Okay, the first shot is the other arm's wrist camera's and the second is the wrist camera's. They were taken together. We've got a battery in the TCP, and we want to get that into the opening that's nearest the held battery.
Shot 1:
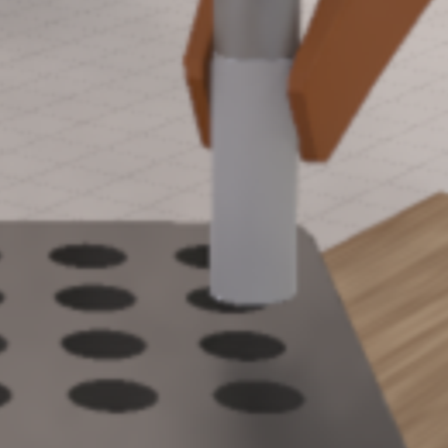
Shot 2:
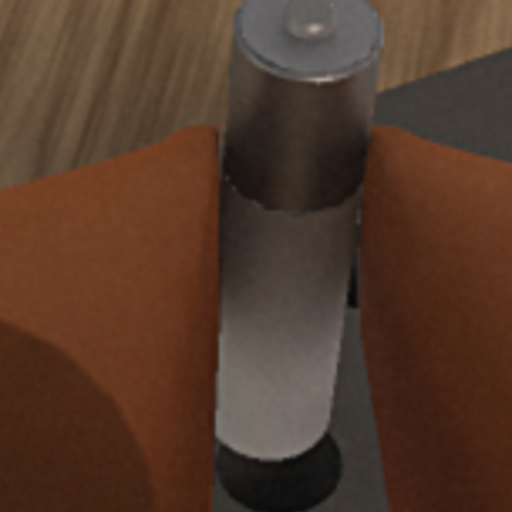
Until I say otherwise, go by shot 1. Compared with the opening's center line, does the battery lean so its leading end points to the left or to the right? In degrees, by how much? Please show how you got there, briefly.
Leading end at (252, 295)
30 mm back along its center line: (256, 56)
If it were straight, that would be at (266, 59)
The difference has a component of 9.9 px to the left
At about 8.37 px/mm, that's 9.9 / 8.37 = 1.2 mm
Its top leans asin(1.2 / 30) = 2° that way, so its leading end points to the right
So: right, 2°

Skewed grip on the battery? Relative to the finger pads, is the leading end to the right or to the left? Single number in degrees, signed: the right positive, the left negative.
+3

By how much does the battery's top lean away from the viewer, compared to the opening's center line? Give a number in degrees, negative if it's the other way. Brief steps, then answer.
If it were straight, the battery would be seen about 71° from end-on
It's seen about 74° from end-on
Its top leans 74 - 71 = 3° away from the viewer, so its leading end points toward the viewer
So: +3

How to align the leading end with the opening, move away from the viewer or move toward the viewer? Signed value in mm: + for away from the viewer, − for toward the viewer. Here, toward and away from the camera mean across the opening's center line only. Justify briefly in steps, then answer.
Shot 1: leading end at (252, 295), opening at (242, 345)
Shot 2: leading end at (267, 410), opening at (279, 463)
Let g be the gap along the axis, d the offset away from shot 1's camera, and s the offset to the right in shot 1
s ≈ 0.9 mm
In shot 1 it looks 6.3 mm out along the axis: 0.94 g + 0.35 d = 6.3
In shot 2 it looks 4.4 mm out along the axis: 0.61 g - 0.74 d - 0.28 s = 4.4
Solving: g = 6.9 mm, d = -0.6 mm
So: +0.6

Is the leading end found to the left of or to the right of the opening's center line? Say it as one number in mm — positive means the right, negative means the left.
+0.9
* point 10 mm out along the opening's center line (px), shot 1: (246, 270)
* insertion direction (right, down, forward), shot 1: [-0.01, 0.93, 0.36]
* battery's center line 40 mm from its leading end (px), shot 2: (304, 66)
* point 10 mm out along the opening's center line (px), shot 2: (280, 388)
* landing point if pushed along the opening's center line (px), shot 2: (267, 462)
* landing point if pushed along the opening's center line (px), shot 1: (249, 347)

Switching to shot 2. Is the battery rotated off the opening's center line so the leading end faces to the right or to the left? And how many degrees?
left, 3°

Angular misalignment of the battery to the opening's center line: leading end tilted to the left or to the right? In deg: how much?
left, 3°
